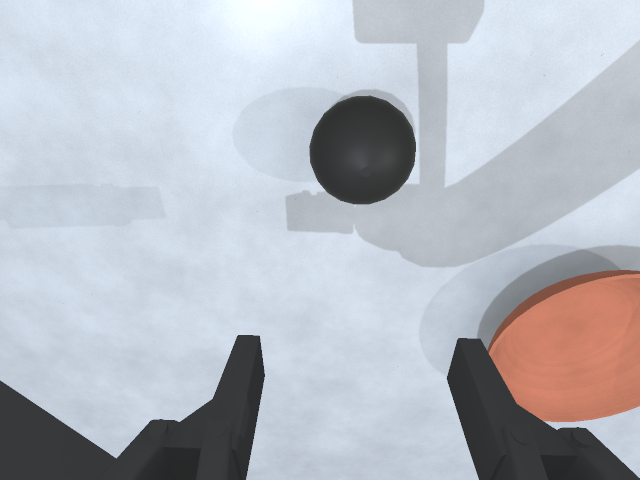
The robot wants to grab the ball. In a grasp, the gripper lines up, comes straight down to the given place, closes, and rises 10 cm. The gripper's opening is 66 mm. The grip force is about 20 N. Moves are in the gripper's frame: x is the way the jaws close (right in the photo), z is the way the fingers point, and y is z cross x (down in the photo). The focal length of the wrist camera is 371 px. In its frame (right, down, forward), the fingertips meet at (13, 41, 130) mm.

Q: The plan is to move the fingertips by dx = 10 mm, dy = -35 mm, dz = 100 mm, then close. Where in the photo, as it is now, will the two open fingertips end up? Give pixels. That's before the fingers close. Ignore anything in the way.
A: (304, 161) and (430, 161)

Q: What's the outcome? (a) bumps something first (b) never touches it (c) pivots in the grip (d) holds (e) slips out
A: d
